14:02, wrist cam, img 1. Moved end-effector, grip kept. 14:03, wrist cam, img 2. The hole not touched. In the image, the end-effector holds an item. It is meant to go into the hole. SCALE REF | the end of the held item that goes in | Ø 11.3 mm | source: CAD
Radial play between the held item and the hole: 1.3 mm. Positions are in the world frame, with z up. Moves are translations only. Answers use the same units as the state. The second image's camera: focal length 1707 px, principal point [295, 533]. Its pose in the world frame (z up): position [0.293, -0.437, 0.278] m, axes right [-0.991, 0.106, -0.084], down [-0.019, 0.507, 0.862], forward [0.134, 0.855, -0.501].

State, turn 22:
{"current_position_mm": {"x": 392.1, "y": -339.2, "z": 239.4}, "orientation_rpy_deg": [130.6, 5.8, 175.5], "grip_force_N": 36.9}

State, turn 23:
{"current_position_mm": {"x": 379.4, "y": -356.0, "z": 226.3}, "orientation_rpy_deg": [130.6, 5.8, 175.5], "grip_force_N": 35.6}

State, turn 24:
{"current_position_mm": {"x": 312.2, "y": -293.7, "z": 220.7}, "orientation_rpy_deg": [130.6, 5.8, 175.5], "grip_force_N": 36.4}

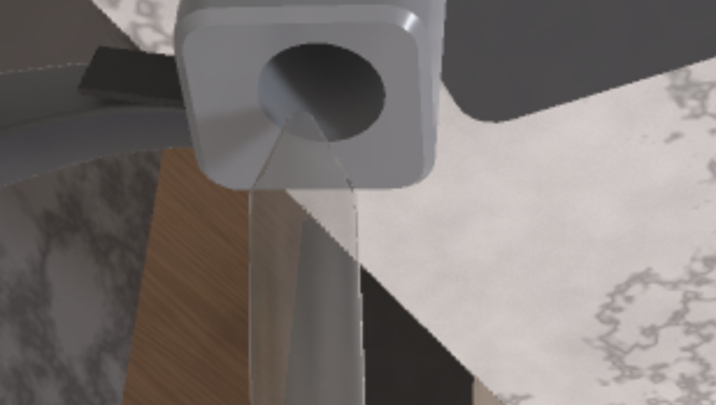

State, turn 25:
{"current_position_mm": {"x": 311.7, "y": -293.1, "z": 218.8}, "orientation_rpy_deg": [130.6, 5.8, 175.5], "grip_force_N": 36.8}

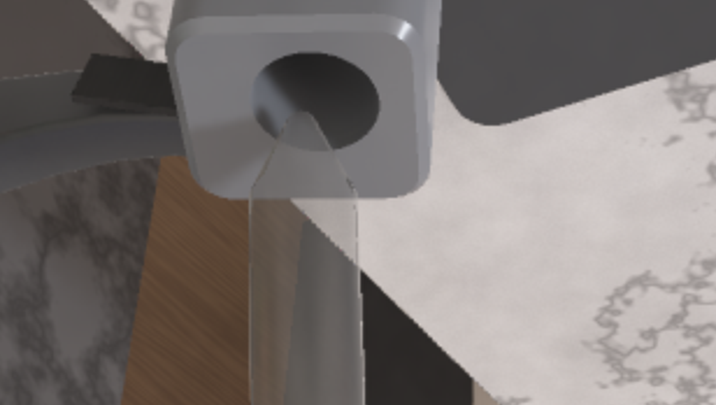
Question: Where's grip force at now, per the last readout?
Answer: 36.8 N
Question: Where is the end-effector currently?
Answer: {"x": 311.7, "y": -293.1, "z": 218.8}
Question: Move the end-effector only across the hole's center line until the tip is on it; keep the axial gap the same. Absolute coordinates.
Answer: {"x": 310.1, "y": -295.0, "z": 218.7}
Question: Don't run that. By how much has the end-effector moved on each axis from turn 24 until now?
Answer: {"x": -0.5, "y": 0.6, "z": -1.9}
